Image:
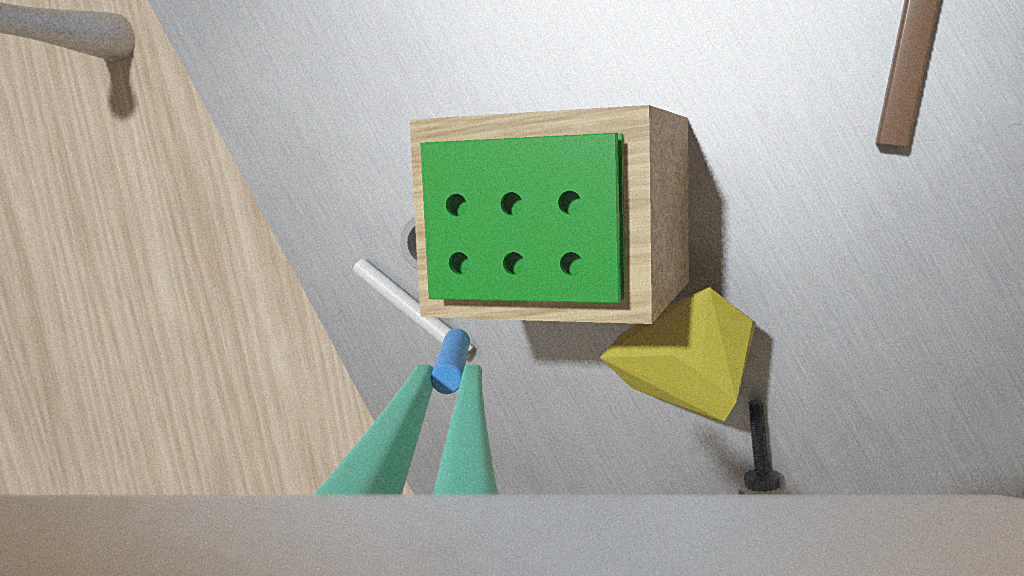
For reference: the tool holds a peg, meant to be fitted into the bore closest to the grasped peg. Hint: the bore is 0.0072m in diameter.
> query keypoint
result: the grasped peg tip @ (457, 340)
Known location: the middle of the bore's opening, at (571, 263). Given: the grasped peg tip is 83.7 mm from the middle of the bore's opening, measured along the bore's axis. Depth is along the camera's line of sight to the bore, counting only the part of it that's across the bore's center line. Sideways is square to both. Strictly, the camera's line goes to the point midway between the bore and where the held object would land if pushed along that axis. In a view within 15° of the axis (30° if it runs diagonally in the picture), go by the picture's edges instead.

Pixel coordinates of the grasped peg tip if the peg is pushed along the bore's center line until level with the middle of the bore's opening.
(565, 281)

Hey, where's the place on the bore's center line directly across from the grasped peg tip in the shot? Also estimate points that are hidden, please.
(464, 315)

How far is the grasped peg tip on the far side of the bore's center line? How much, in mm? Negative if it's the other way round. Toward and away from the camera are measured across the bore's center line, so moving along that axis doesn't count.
+4.1

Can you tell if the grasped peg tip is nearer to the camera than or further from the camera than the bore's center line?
Further

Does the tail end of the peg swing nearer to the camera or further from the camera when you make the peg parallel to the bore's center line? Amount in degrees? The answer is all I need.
17° further
